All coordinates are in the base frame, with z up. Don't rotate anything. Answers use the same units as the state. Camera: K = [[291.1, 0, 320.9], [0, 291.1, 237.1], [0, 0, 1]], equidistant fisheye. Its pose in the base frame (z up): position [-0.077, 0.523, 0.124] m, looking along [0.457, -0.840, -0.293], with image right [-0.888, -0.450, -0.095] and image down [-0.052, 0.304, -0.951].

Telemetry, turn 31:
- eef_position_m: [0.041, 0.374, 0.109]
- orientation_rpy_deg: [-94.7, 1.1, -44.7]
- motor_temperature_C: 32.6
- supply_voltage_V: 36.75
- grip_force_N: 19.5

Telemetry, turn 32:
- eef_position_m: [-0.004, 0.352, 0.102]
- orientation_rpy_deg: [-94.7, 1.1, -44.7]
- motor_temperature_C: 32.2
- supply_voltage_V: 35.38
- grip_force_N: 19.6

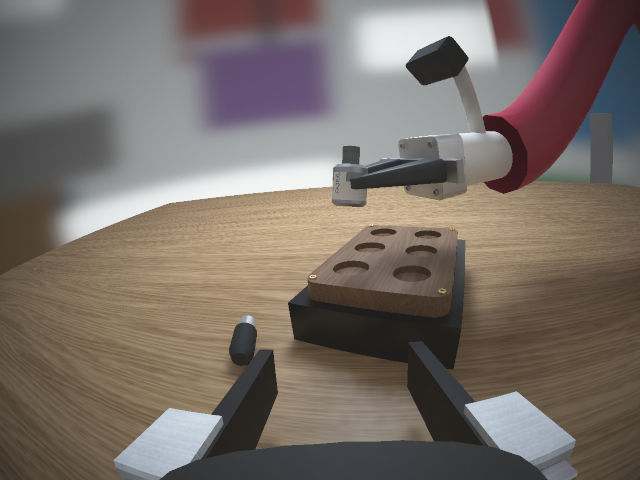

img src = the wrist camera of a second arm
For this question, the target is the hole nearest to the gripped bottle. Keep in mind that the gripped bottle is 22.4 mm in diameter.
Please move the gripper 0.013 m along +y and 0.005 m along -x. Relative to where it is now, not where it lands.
[-0.005, 0.013, 0.000]
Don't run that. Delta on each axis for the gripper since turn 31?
[-0.045, -0.022, -0.007]
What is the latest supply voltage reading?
35.38 V
